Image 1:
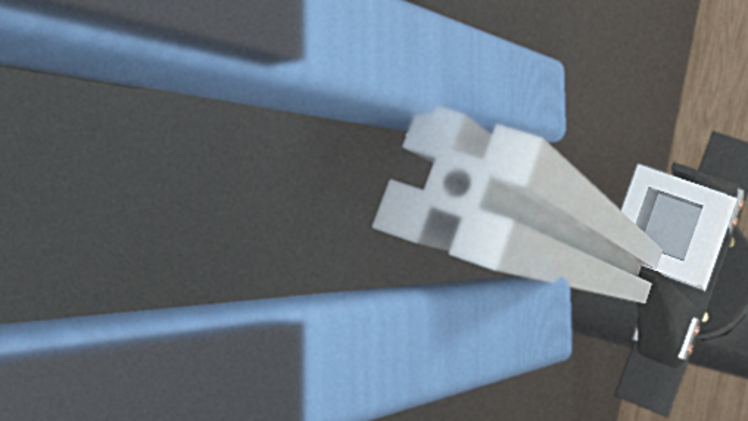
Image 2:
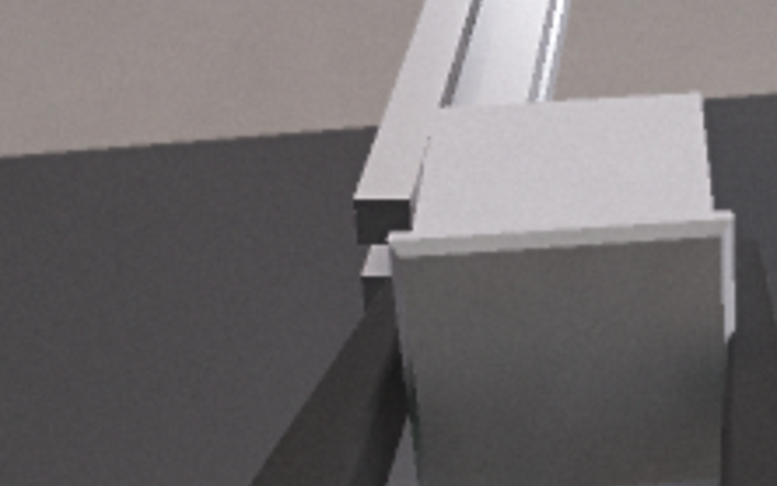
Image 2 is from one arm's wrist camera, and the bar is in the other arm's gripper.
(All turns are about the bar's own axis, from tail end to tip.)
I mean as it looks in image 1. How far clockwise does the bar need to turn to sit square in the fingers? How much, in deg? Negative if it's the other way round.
-19.9

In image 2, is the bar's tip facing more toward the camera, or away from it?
Toward
